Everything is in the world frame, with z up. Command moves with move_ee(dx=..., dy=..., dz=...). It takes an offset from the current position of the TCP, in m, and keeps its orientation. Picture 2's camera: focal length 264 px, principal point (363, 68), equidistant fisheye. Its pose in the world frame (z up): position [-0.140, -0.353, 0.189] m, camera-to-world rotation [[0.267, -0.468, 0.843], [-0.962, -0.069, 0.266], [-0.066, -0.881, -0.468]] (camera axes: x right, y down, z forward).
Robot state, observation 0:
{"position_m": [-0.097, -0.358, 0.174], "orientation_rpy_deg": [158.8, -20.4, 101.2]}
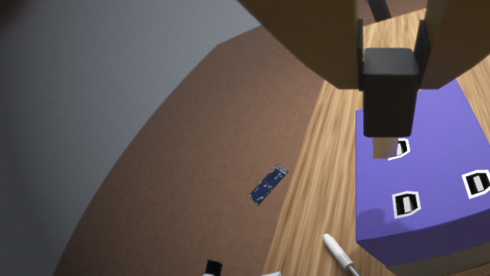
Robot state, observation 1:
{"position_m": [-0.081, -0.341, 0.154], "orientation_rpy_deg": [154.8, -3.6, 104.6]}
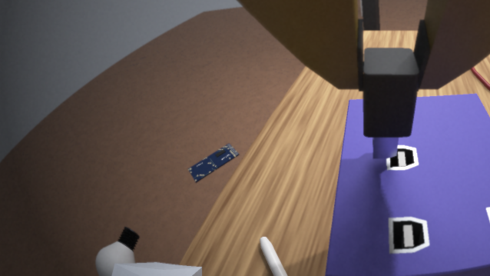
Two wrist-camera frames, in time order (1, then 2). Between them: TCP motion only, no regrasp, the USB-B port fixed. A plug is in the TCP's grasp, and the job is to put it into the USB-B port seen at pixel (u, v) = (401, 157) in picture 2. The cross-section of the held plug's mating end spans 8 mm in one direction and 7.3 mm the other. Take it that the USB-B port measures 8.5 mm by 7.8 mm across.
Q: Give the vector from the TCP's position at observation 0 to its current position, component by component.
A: [0.016, 0.017, -0.020]
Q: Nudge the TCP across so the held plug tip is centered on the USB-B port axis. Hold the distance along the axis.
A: move_ee(dx=0.001, dy=-0.005, dz=0.000)
